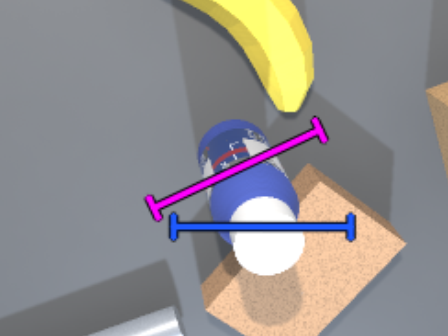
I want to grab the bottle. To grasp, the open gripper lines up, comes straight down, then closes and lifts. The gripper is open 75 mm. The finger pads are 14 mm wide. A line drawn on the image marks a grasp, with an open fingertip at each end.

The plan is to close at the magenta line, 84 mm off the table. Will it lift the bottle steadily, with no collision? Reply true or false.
false
